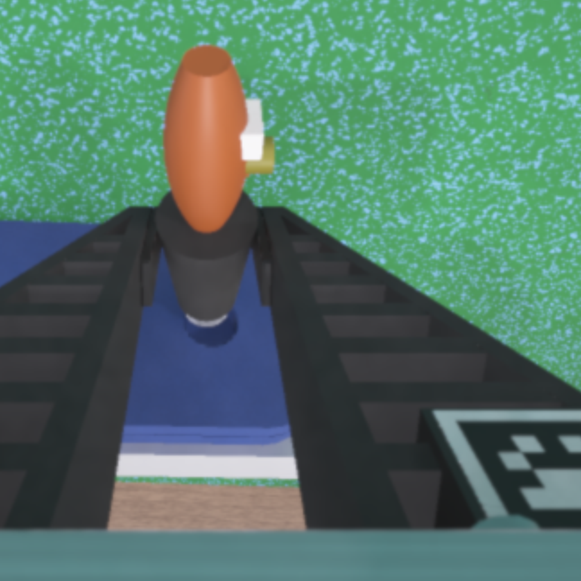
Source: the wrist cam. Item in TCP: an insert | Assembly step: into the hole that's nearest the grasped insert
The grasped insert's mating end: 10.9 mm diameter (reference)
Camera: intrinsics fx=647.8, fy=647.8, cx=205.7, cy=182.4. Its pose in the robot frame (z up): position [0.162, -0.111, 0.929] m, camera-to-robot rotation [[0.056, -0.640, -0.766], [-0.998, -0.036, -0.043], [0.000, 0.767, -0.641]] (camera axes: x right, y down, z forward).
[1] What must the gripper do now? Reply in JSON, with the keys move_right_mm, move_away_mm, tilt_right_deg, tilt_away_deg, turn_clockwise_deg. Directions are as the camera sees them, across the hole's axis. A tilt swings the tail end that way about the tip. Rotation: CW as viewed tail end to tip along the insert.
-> {"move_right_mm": 1.5, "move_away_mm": -1.7, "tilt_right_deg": 3, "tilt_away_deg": 1, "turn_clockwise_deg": 0}

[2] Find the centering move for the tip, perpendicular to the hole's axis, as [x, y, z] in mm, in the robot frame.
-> [0.0, -1.4, 1.8]

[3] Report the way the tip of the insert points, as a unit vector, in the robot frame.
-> [-1.00, -0.06, -0.01]

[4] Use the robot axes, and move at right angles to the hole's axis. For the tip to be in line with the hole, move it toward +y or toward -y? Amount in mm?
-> 1.4 mm -y
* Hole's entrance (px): [211, 321]
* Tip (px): [206, 307]
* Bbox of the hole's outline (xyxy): [186, 299, 236, 344]
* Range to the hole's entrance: 16.1 cm
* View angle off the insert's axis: 29 degrees
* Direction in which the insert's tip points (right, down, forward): [0.00, 0.64, 0.77]

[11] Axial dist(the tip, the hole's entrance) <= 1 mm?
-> No
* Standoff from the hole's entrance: 3.6 mm
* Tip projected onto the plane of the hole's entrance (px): [205, 314]
